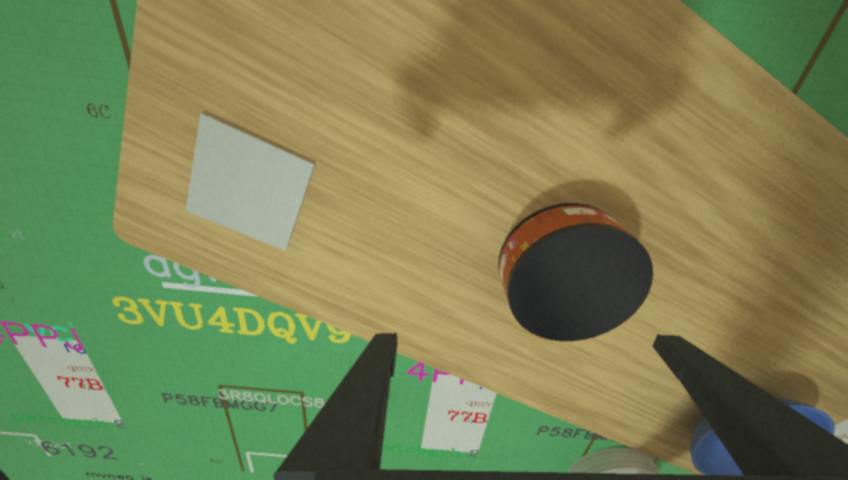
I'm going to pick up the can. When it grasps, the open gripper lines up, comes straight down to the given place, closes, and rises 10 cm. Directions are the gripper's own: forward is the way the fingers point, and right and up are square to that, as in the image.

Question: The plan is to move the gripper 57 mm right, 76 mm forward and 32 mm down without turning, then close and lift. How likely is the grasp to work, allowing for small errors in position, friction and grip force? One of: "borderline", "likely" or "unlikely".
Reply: borderline
